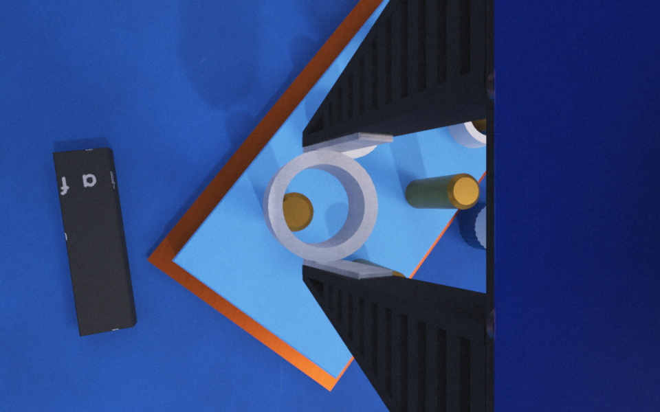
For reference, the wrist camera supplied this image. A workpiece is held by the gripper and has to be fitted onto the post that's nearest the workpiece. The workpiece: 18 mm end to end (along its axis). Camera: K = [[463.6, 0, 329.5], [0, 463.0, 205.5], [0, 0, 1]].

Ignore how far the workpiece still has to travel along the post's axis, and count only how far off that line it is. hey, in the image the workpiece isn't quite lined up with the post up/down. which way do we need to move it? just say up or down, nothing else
down

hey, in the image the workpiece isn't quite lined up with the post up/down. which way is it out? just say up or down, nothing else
up
